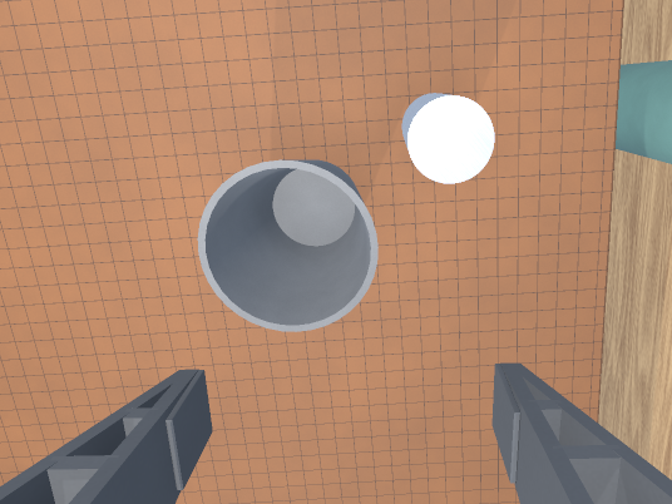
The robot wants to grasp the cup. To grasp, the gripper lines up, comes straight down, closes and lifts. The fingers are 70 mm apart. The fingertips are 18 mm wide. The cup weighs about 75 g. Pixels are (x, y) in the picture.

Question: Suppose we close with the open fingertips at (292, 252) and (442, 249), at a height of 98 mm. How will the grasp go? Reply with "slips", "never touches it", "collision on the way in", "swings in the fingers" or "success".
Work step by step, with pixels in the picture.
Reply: Way in: clear.
Between the pads: nothing. They close 3 mm short of it.
Answer: never touches it
